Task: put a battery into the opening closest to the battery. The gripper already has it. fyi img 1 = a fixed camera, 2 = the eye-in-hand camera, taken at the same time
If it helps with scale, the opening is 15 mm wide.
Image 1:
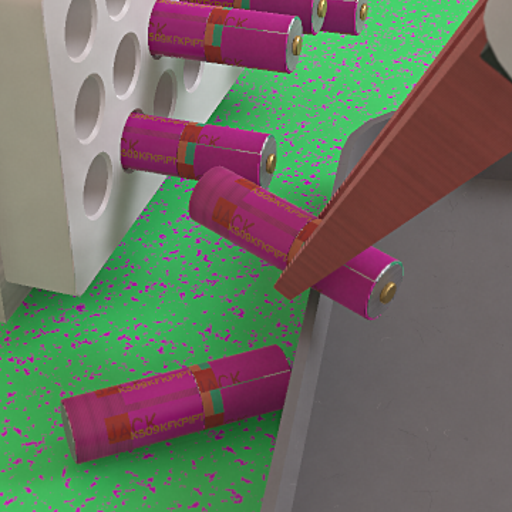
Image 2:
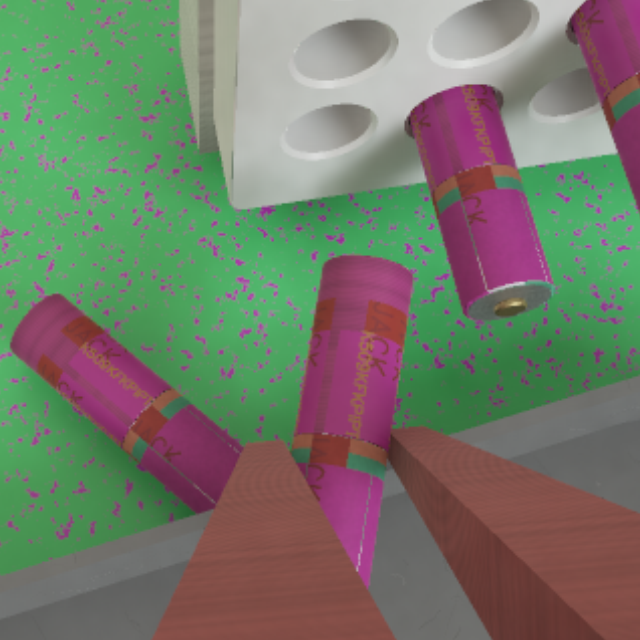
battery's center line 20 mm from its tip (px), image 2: (349, 391)
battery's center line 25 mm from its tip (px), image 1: (292, 240)
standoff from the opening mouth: 28.2 mm
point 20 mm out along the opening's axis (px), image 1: (175, 199)
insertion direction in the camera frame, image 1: [-0.93, -0.16, 0.33]

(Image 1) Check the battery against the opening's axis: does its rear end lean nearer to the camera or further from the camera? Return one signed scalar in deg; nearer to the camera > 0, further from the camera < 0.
13

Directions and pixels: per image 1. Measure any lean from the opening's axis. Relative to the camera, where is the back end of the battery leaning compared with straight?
Toward the camera
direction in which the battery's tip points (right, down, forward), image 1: [-0.75, -0.42, 0.51]
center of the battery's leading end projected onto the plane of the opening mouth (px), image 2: (332, 121)
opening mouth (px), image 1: (98, 186)
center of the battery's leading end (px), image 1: (207, 193)
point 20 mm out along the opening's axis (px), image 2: (353, 235)

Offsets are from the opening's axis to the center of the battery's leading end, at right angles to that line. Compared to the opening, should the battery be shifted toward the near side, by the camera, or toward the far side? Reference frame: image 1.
Toward the far side, 1.8 mm.

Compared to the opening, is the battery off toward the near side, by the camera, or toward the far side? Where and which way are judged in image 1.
Toward the near side, 1.8 mm.
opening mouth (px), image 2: (328, 132)

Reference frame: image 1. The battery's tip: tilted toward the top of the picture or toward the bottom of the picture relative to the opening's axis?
up

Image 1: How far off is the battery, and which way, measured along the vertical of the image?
2.8 mm toward the top
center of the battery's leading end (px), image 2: (368, 270)
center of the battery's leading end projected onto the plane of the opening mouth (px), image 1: (97, 174)
